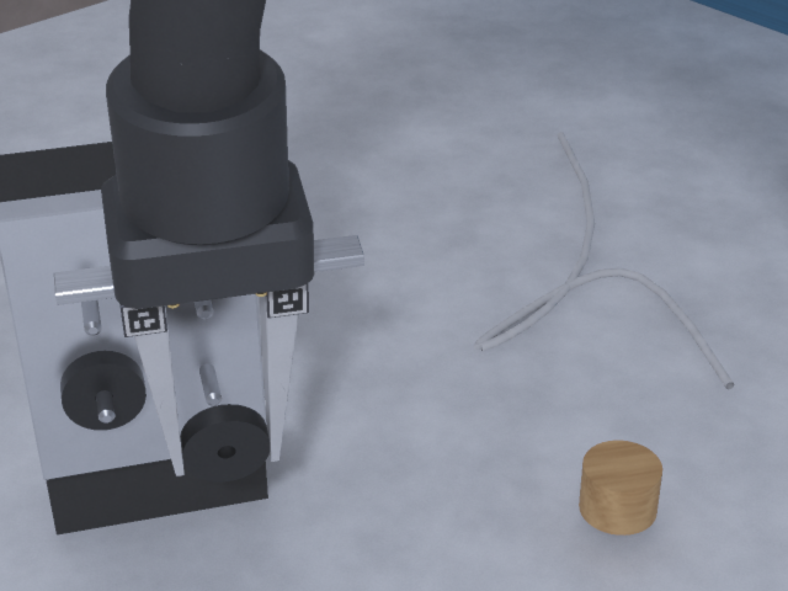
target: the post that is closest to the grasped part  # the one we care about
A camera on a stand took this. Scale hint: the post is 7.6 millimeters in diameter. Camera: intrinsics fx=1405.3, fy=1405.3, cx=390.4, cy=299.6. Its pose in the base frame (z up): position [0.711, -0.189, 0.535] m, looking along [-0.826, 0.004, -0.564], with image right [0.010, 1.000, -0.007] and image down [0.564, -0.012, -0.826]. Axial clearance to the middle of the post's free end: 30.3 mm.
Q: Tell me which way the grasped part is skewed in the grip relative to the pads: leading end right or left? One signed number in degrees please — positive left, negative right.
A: 0
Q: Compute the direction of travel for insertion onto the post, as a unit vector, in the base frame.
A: [-0.97, -0.23, 0.00]
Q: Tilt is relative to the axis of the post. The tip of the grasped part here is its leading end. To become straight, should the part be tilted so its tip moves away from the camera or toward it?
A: It should be tilted so its tip moves away from the camera.
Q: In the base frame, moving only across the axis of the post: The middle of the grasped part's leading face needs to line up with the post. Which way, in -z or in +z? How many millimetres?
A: -z, 4 mm
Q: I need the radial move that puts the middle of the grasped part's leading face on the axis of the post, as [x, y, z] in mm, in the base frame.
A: [0.0, -0.1, -4.5]
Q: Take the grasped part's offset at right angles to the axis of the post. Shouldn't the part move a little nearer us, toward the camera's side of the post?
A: No
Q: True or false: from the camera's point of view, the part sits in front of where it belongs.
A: True
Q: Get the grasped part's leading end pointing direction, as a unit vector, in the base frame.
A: [-0.97, -0.21, 0.14]
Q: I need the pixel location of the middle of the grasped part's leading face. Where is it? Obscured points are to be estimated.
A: [223, 434]
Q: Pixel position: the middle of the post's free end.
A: [214, 401]
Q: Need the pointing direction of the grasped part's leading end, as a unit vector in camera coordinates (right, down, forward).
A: [-0.22, -0.66, 0.72]
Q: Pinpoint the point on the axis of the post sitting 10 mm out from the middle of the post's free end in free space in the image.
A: [217, 414]
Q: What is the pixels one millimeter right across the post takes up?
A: 2.2
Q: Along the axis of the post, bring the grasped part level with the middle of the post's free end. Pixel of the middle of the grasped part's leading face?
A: [213, 394]
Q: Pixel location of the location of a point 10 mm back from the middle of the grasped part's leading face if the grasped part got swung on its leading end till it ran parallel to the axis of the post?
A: [226, 448]
